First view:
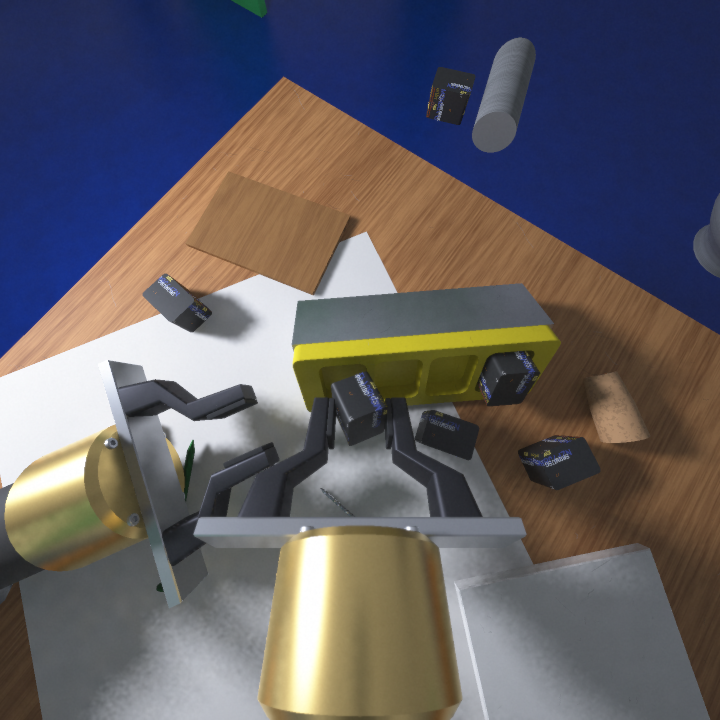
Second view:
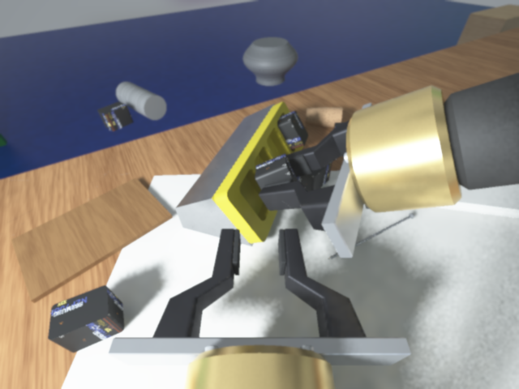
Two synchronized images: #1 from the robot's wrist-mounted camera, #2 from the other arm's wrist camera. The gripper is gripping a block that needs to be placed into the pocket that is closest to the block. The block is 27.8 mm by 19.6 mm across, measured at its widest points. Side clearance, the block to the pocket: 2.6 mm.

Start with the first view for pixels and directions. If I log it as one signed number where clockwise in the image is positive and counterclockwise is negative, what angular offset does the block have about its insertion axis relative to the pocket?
3°
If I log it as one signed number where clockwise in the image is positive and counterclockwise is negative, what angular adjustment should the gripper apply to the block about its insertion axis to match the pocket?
-3°
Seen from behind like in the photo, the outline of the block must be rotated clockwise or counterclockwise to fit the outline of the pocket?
counterclockwise
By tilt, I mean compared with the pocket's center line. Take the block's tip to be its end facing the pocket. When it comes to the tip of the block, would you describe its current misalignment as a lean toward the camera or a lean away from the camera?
Toward
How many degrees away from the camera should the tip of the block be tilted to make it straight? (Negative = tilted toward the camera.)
4°
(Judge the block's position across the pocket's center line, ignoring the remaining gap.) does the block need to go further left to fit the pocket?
yes
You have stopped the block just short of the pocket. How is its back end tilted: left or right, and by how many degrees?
Right, 21°
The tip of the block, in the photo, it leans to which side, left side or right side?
left
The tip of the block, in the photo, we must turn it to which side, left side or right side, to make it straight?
right
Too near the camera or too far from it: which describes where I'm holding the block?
Too near the camera.
